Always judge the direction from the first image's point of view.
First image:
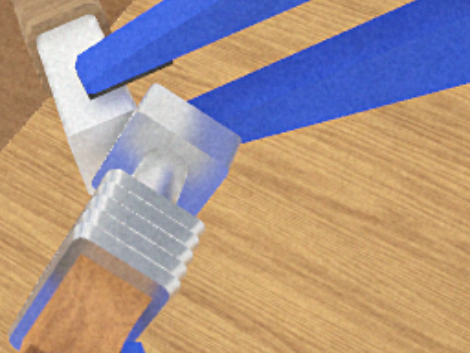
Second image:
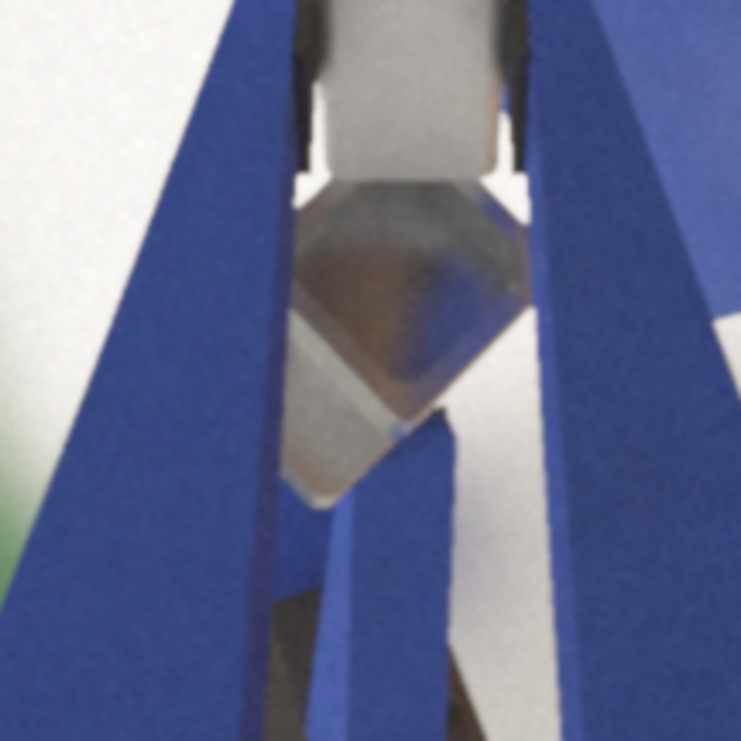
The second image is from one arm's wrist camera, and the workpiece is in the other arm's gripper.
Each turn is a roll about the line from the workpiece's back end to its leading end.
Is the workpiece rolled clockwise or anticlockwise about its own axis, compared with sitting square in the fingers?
clockwise
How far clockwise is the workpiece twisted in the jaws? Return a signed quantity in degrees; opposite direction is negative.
+25
